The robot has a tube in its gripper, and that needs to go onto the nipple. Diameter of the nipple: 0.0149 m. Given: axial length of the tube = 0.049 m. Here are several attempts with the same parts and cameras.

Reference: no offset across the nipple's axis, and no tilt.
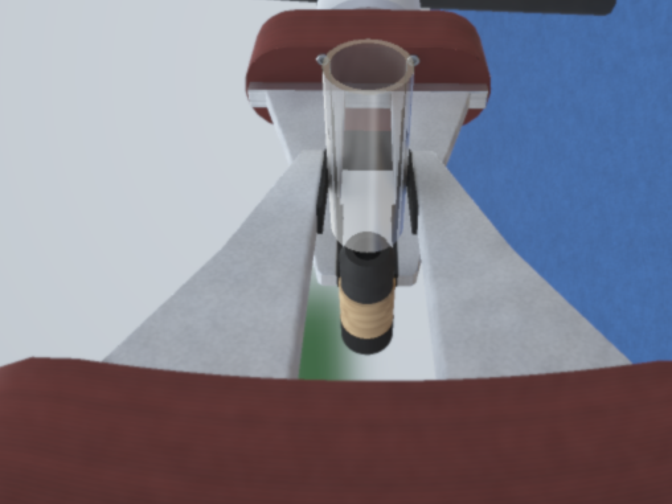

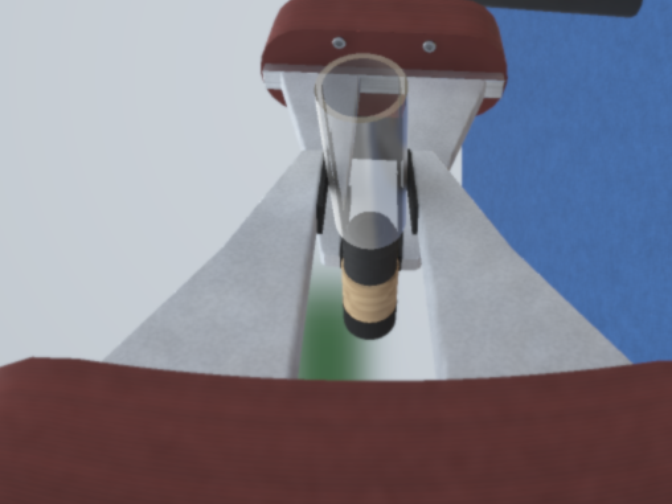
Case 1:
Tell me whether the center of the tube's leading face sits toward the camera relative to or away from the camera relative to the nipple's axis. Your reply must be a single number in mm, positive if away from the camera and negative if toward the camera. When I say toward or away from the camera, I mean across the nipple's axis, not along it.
0
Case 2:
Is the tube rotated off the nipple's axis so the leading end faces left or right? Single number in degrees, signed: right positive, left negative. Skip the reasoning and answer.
+2.5
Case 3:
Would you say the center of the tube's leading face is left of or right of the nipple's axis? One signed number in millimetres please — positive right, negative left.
0
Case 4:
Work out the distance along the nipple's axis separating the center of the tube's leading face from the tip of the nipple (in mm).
4 mm

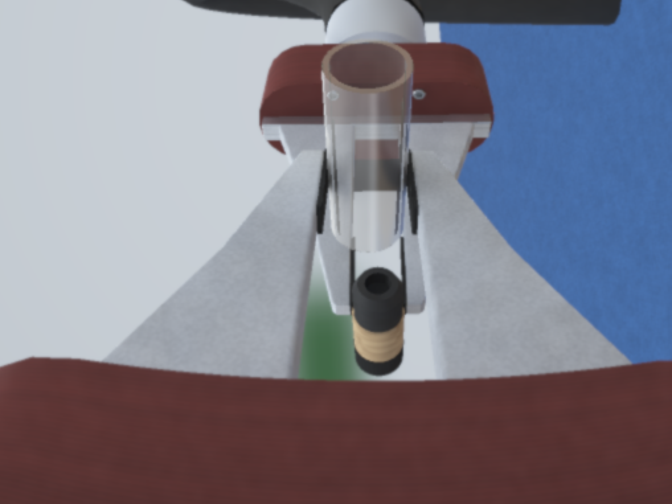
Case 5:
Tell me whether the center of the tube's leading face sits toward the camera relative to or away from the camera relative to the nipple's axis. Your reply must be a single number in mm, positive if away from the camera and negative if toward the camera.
-1
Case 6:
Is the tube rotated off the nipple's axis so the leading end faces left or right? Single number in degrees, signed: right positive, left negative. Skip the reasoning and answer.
-1.2
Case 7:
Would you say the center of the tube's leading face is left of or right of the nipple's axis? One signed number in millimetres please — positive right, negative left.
-2
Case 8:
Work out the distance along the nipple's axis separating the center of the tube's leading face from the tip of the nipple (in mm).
28 mm

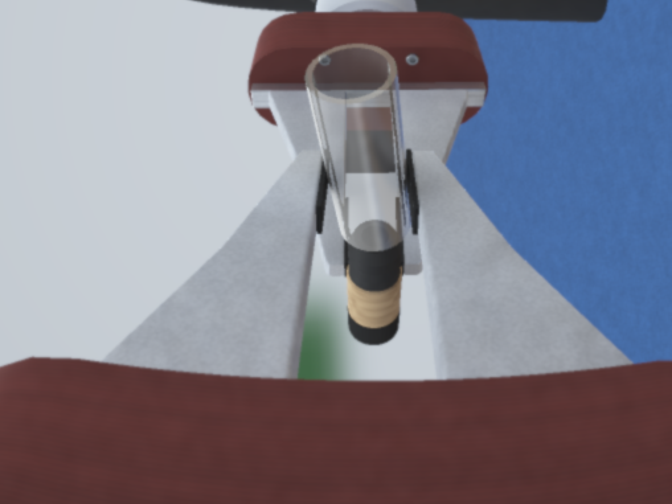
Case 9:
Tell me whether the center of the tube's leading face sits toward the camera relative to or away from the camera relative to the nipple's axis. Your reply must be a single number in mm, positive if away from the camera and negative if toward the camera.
-5
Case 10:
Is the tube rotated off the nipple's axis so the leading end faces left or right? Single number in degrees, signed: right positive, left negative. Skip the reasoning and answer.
+6.2
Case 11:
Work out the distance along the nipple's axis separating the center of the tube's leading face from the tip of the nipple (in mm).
11 mm

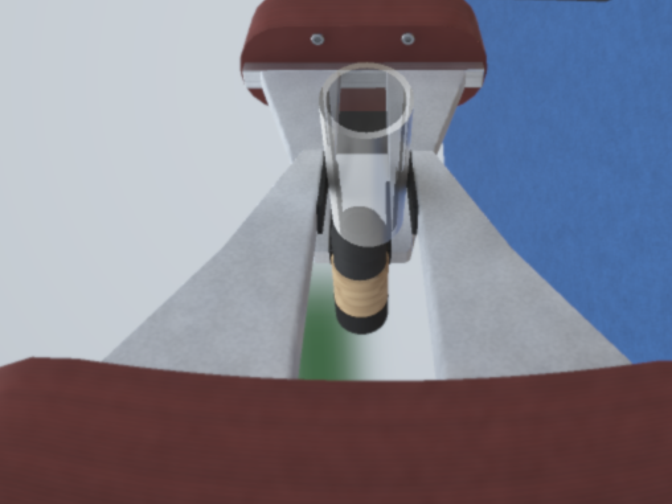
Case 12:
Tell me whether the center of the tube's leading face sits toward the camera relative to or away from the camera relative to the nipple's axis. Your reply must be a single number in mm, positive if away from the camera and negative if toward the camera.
0
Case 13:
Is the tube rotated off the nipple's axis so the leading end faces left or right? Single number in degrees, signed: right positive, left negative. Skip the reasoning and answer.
+0.2
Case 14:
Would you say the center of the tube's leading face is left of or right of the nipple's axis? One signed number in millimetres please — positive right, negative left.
+2
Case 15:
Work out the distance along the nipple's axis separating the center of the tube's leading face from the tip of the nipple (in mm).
3 mm
